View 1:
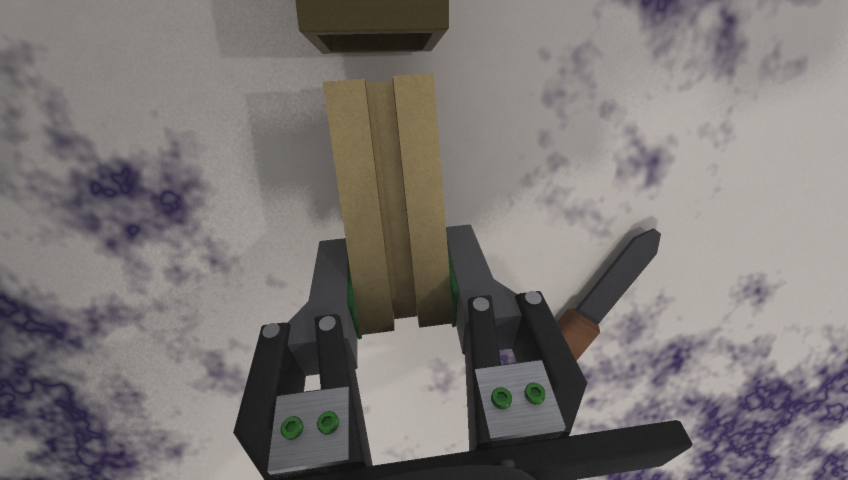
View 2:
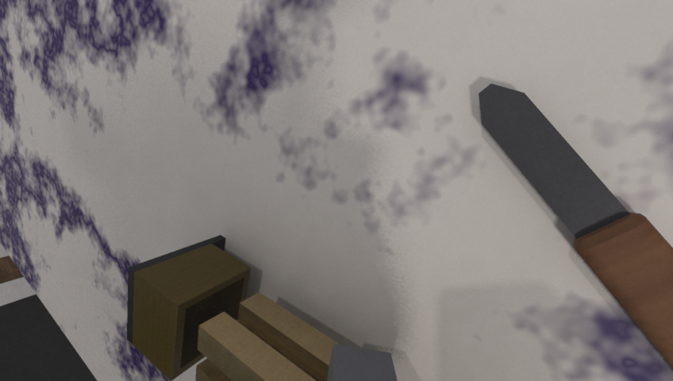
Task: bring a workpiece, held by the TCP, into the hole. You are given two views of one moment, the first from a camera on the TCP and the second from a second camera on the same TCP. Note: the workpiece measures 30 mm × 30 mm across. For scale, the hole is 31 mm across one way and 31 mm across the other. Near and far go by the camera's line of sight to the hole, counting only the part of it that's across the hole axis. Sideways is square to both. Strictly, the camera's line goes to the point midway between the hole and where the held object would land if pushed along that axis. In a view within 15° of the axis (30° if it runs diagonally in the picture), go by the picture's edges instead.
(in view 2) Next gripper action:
Swing the workpiece's back end 5° away from the camera, pivoting on its tip. Move the workpiece 2 mm up in the image and 1 mm away from the camera. Then guide it straight in.
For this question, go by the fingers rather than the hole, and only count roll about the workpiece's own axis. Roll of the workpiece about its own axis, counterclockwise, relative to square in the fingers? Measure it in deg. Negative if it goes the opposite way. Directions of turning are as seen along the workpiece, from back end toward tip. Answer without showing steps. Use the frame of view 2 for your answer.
0
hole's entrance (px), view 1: x=376, y=43
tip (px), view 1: x=379, y=84
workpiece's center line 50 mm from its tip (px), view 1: x=397, y=241
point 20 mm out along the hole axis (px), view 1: x=380, y=112
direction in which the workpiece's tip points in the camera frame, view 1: [-0.09, -0.96, -0.25]
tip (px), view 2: x=229, y=336
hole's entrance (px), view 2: x=214, y=320
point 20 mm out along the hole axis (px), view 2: x=246, y=344
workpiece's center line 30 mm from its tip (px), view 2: x=281, y=378
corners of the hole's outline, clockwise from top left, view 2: x=185, y=308, x=244, y=277, x=236, y=329, x=180, y=369
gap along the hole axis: 12 mm
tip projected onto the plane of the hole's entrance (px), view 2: x=210, y=322
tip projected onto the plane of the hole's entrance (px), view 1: x=376, y=42
